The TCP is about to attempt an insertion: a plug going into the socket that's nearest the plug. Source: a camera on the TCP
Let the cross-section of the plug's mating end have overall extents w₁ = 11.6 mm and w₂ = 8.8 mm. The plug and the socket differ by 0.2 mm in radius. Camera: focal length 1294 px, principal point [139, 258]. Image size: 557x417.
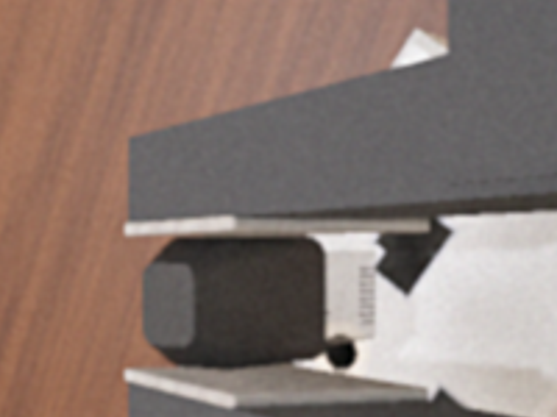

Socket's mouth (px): [412, 250]

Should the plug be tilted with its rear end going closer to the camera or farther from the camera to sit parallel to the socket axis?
Closer

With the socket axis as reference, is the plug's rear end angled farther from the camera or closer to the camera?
Farther

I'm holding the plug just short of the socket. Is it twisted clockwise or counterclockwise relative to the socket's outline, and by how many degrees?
Counterclockwise, 37 degrees.
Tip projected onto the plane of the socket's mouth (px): [409, 290]
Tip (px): [356, 294]
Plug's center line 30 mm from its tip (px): [209, 302]
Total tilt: 9°
